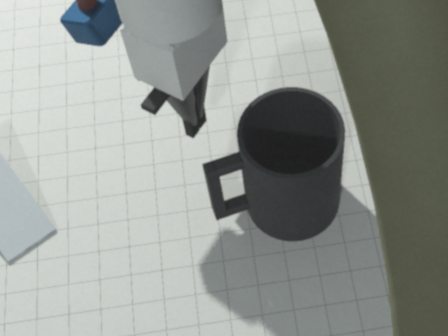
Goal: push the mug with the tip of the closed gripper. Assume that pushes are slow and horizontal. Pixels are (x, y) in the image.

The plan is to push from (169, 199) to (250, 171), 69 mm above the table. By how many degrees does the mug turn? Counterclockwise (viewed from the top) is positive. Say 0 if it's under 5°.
0
